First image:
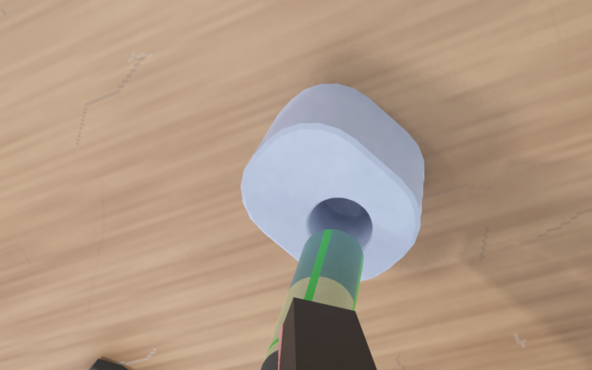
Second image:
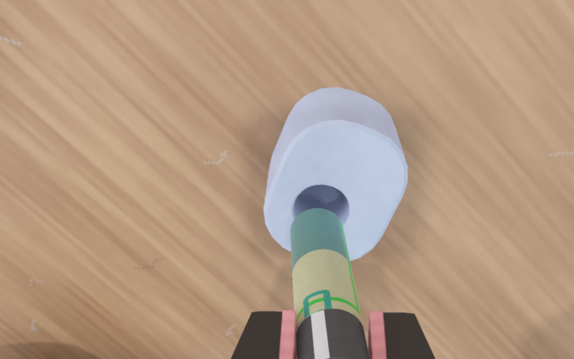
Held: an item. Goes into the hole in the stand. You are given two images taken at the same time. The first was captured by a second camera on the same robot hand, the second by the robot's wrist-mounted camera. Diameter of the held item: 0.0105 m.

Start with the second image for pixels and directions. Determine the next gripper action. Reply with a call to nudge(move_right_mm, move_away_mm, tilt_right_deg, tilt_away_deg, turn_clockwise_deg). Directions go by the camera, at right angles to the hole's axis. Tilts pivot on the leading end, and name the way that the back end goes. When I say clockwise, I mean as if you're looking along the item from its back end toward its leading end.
nudge(1.1, -0.3, -3, 0, 0)
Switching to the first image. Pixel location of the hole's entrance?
(340, 227)
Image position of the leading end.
(333, 255)
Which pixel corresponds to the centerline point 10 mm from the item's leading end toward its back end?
(325, 286)
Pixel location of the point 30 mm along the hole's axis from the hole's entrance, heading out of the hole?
(310, 332)
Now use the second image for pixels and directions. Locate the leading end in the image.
(316, 230)
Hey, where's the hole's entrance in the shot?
(321, 210)
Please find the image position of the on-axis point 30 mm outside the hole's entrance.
(323, 295)
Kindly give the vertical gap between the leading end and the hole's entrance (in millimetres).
7.8 mm
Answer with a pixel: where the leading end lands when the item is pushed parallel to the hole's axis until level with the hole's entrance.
(316, 212)
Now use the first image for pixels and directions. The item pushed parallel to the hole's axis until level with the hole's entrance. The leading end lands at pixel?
(339, 232)
